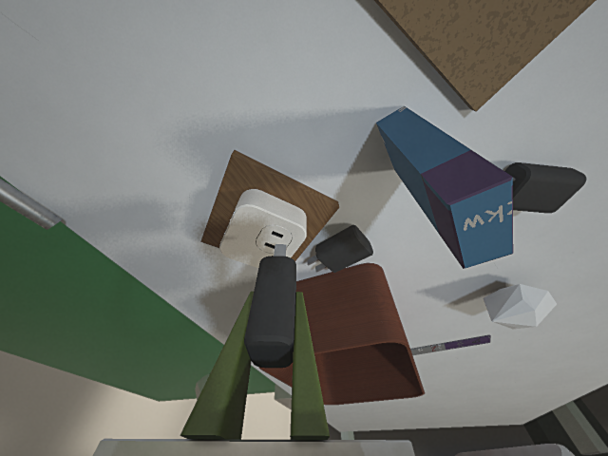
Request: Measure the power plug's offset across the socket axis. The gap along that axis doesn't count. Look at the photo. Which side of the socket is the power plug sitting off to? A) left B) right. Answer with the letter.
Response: B

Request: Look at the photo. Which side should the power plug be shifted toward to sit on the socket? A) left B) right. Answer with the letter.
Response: A

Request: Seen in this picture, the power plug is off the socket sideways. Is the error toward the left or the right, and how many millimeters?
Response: Toward the right, 6 mm

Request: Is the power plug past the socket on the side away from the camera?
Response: No

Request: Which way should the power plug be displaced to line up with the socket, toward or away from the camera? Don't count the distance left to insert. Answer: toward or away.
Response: away

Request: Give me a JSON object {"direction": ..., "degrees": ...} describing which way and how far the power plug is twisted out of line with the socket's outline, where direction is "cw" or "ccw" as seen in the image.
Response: {"direction": "ccw", "degrees": 28}

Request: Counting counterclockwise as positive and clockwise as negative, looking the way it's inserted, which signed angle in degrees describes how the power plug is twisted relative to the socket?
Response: 28°

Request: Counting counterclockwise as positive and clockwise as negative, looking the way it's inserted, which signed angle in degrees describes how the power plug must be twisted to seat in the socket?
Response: -28°
